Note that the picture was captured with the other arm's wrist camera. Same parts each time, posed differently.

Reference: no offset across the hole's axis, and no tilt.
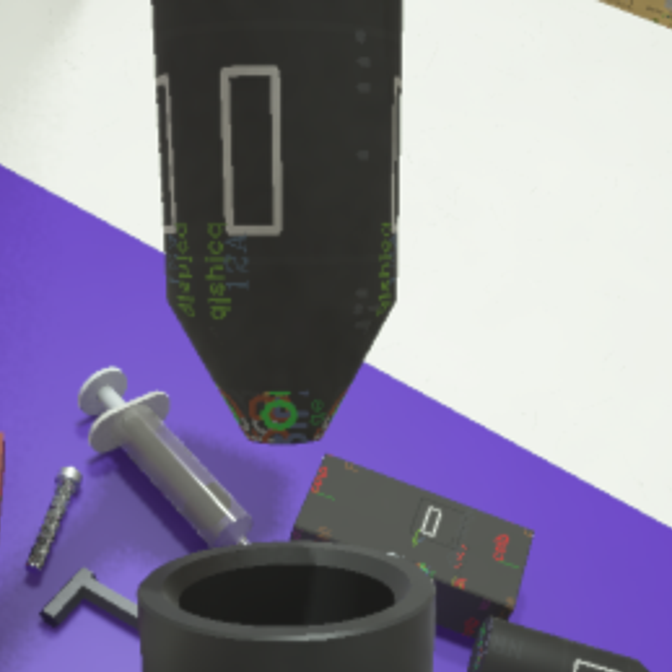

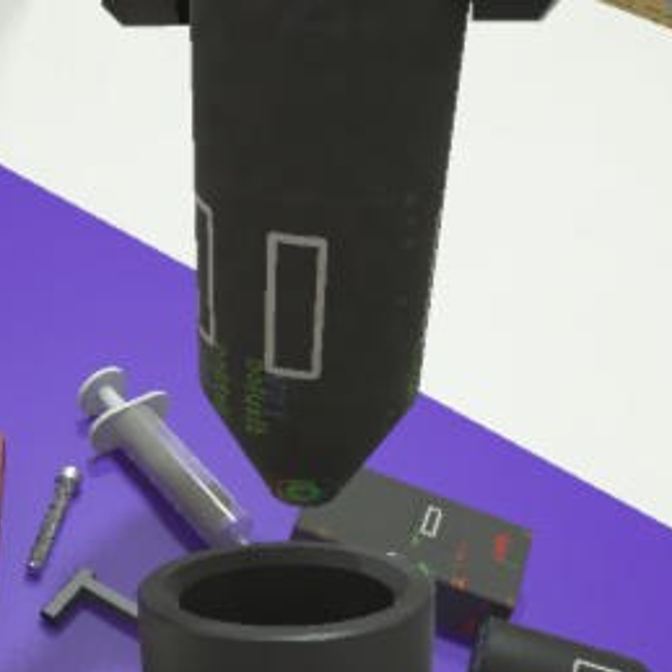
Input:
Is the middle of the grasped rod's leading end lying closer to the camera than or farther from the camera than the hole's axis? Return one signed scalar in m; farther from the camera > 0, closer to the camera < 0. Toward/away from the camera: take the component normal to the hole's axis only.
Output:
0.007
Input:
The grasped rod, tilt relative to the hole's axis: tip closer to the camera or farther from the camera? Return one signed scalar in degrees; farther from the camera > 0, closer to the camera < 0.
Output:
22
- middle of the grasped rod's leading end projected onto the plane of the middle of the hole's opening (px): [304, 564]
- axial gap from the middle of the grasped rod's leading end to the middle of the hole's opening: 0.009 m

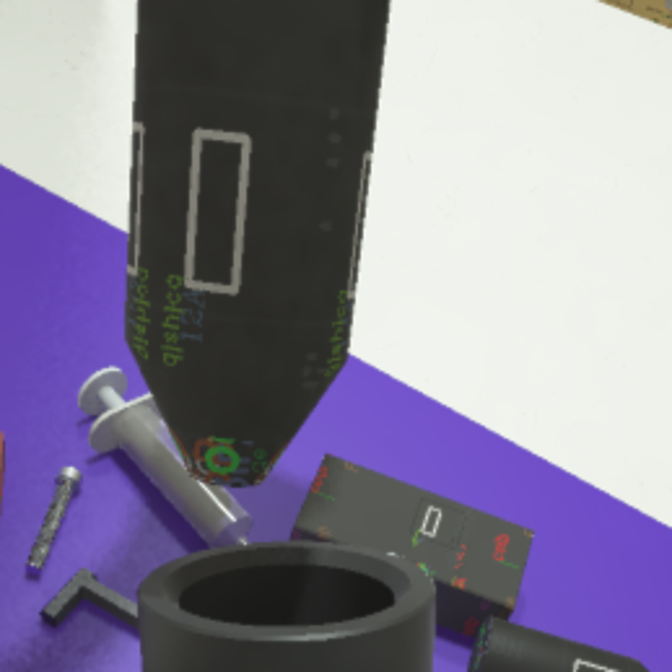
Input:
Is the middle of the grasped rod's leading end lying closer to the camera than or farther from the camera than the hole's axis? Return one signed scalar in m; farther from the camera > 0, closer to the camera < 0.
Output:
0.002
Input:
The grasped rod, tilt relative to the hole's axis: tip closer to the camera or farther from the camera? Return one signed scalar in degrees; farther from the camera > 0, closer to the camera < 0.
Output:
2
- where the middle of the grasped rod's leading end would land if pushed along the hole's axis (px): [230, 578]
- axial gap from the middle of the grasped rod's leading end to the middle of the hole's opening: 0.012 m

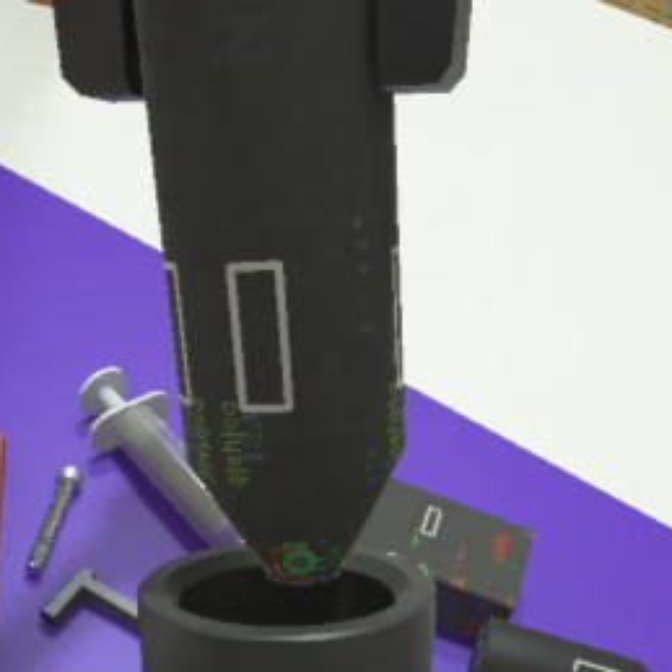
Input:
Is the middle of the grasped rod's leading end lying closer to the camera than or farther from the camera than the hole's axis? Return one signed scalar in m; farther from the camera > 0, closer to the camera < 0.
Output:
0.000
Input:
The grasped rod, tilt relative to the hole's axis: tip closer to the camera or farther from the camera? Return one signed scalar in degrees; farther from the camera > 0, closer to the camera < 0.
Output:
2
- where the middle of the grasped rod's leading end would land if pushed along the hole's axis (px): [305, 582]
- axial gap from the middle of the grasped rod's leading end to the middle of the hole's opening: 0.001 m

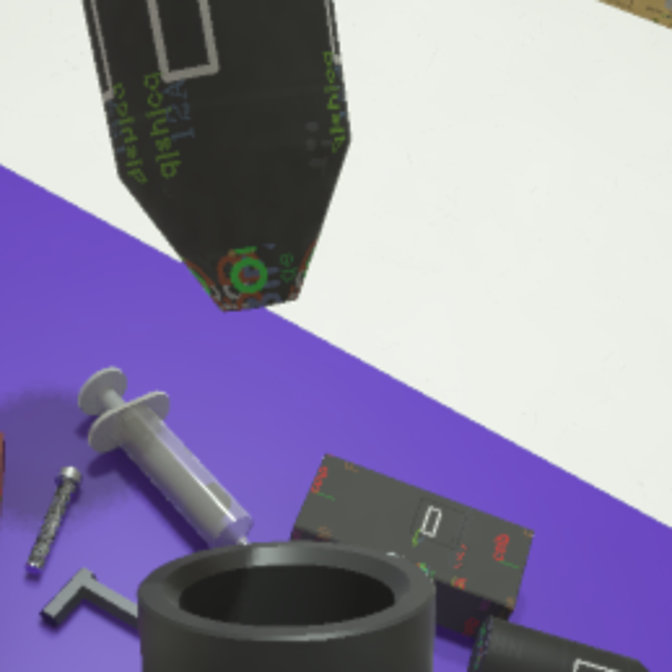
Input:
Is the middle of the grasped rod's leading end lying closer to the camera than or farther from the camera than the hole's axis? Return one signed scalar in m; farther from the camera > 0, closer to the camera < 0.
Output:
0.002
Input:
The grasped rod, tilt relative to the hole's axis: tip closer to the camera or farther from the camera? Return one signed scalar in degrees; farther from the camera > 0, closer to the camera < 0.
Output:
0
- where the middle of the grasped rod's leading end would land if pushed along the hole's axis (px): [266, 577]
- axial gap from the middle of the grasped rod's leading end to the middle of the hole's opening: 0.030 m

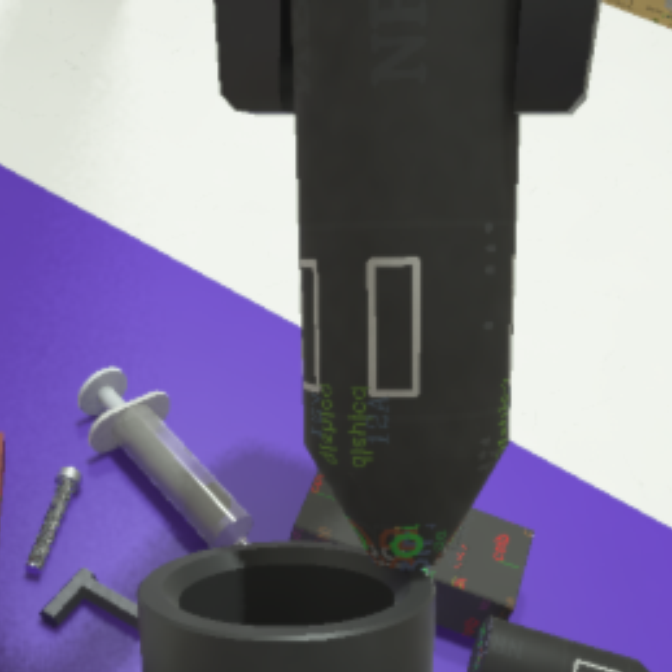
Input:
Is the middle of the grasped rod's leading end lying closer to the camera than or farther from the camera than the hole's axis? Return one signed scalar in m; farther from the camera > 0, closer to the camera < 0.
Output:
0.008
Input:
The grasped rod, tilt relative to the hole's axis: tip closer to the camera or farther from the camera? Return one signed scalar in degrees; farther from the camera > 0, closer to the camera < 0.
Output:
-2
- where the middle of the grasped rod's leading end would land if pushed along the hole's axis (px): [405, 561]
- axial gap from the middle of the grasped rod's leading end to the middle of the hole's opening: 0.000 m
